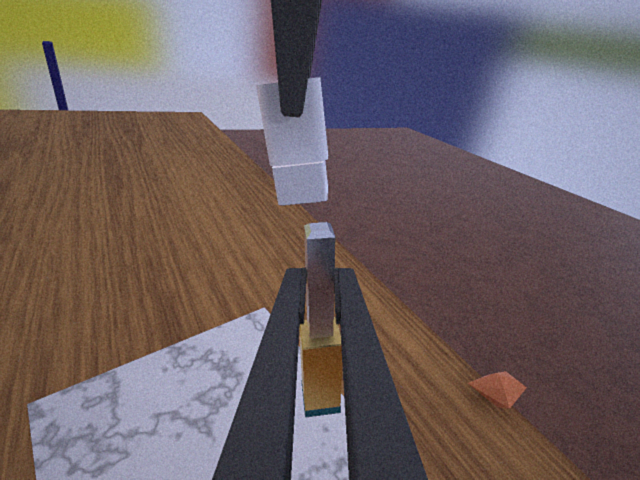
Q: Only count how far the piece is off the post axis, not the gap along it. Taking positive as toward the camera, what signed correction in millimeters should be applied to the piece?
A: +3.7 mm
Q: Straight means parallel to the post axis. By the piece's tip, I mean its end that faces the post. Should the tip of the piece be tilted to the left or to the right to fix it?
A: The tip should be tilted to the left.
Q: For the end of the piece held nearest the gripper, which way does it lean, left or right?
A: left
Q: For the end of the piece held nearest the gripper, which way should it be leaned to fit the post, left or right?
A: right
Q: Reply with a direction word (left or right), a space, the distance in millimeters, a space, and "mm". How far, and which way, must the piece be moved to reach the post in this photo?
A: right 5.7 mm
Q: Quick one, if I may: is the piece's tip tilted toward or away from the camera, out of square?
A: Toward
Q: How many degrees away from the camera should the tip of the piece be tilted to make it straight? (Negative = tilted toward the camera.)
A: 6°
